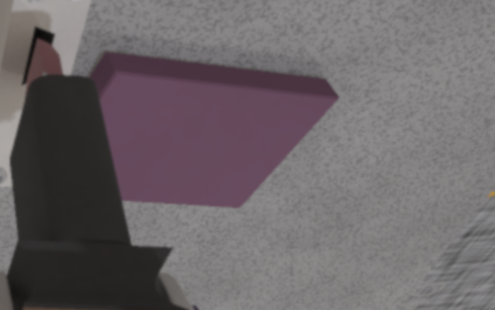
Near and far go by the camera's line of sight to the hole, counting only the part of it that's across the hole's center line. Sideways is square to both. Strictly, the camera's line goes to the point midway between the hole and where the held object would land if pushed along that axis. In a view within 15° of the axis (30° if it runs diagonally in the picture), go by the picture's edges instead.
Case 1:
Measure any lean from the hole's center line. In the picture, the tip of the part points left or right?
right
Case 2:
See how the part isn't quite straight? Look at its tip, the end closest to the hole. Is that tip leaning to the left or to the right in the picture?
Right
